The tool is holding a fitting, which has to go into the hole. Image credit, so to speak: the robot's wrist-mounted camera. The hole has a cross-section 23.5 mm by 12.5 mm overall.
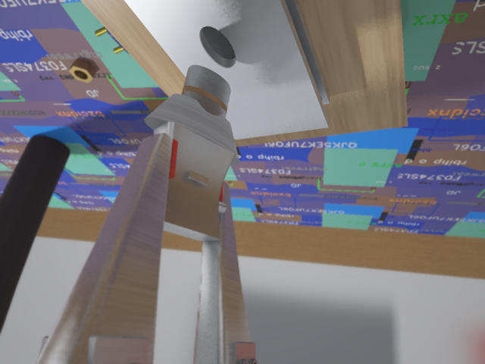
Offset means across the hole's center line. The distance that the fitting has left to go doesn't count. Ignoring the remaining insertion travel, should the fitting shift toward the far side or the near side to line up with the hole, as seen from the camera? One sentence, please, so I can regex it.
It should shift toward the near side.
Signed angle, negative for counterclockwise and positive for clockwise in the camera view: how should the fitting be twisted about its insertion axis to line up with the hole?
22°
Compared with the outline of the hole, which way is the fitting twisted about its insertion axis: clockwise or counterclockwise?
It's twisted counterclockwise.
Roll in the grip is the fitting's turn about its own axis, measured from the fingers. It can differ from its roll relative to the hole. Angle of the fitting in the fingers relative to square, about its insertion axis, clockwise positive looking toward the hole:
-21°
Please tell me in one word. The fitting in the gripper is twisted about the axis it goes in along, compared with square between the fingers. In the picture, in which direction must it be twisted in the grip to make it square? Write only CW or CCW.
CW
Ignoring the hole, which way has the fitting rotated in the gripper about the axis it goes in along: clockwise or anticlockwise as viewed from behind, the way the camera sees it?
anticlockwise
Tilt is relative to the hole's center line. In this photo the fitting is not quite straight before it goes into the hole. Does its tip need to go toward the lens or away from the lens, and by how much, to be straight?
Away from the lens, 5°
